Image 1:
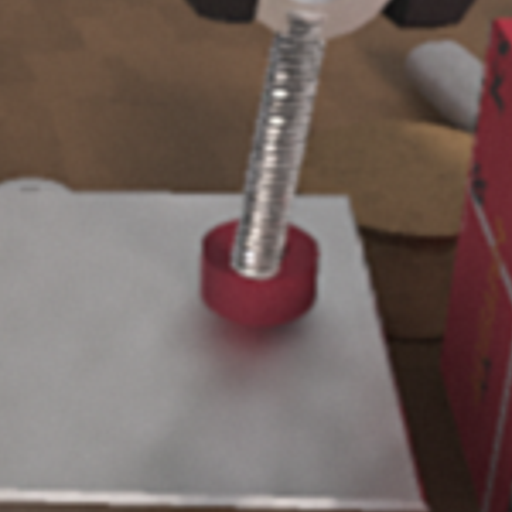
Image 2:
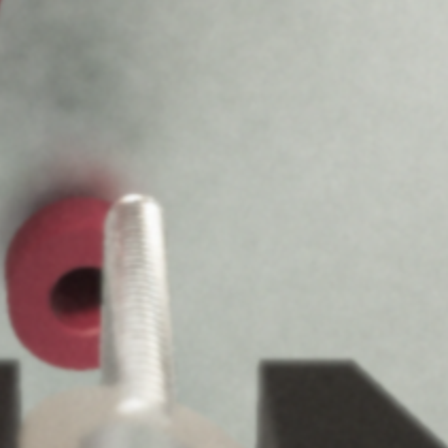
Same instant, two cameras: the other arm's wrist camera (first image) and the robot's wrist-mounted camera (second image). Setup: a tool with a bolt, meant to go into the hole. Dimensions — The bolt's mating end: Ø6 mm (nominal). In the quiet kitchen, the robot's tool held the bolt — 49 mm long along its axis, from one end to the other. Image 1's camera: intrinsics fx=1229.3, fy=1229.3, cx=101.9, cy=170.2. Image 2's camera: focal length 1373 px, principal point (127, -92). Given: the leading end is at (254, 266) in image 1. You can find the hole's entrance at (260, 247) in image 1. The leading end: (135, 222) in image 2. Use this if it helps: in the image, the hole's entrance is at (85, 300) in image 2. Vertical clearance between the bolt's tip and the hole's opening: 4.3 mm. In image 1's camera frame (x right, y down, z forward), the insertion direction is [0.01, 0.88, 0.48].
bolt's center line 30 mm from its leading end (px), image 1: (299, 38)
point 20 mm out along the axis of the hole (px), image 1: (268, 111)
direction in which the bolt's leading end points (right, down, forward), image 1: [-0.11, 0.89, 0.45]
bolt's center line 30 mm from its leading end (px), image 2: (138, 408)
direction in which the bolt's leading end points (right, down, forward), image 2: [0.00, -0.24, 0.97]
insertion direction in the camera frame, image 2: [-0.13, -0.24, 0.96]
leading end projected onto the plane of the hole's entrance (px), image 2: (130, 202)
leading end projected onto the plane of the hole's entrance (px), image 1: (252, 295)
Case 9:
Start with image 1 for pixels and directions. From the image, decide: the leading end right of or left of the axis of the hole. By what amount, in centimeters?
left, 0.06 cm
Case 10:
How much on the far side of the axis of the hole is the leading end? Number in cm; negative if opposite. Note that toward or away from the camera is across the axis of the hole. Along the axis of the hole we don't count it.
-1.13
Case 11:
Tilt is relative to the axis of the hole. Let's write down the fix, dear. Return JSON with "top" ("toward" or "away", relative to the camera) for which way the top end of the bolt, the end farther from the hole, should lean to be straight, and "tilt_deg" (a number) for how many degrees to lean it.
{"top": "toward", "tilt_deg": 3}
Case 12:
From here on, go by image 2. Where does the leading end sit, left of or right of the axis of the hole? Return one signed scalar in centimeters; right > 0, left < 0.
0.66
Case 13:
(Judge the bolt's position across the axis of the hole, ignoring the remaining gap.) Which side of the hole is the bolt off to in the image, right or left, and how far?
Right, 6.6 mm
